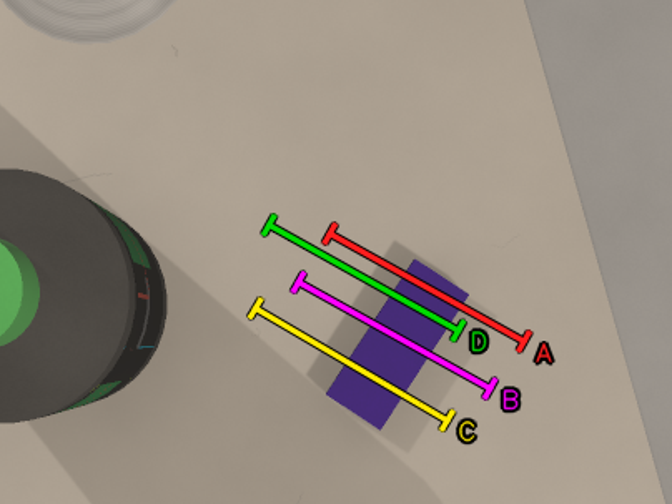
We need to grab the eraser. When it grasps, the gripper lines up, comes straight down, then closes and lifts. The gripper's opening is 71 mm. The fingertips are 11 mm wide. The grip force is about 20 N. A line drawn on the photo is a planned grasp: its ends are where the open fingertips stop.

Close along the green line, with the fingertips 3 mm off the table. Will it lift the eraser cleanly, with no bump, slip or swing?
Yes.
